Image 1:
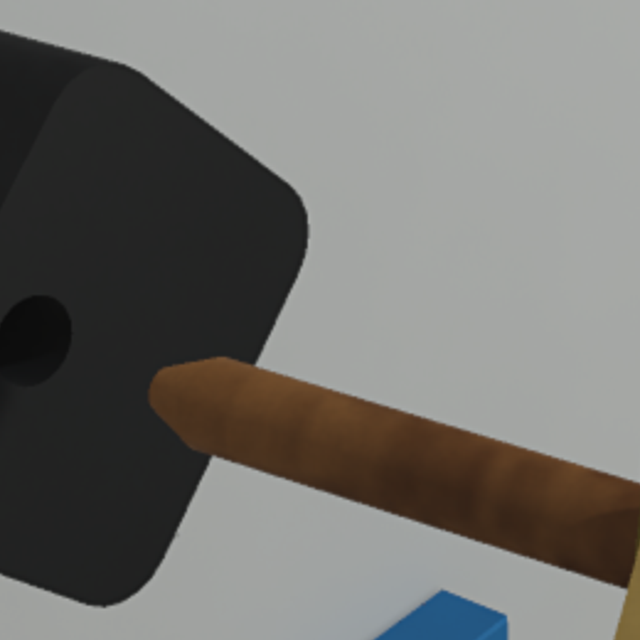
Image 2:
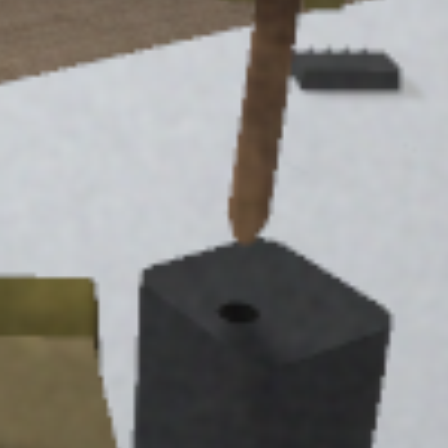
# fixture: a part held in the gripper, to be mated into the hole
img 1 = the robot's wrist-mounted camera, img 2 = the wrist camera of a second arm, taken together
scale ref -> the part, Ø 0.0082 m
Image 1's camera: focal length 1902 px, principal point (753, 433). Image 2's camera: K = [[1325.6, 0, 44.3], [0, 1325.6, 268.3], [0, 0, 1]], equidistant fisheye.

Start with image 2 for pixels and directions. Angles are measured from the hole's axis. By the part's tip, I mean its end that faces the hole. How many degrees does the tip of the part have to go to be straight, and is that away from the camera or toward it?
8°, away from the camera

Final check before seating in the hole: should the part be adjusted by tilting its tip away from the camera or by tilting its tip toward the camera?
It should be adjusted by tilting its tip 8° away from the camera.

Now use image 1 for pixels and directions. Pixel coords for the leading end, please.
(163, 389)

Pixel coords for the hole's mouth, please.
(33, 341)

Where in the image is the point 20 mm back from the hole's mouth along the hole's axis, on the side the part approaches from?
(198, 402)

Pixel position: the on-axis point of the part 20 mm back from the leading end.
(365, 452)

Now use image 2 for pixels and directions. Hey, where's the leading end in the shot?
(244, 240)

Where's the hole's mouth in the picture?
(238, 312)

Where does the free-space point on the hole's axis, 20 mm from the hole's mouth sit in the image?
(246, 222)

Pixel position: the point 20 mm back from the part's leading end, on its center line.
(259, 141)

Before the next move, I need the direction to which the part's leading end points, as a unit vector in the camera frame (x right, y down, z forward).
[-0.09, 0.93, 0.36]

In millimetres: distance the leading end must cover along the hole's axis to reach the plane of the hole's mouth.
16.0 mm

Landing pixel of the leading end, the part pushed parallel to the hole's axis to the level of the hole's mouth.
(238, 312)

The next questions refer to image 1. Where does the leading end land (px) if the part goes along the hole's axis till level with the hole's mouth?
(33, 340)
